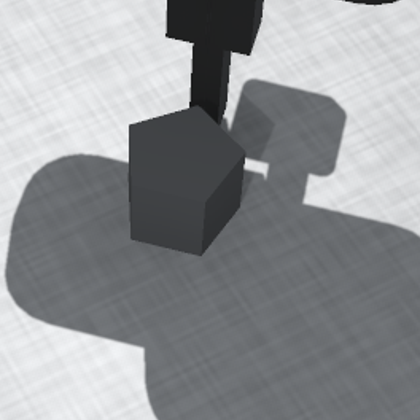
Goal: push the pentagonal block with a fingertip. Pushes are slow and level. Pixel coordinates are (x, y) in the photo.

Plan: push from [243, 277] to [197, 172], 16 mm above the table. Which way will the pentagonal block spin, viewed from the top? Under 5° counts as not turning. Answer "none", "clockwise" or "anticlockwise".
anticlockwise
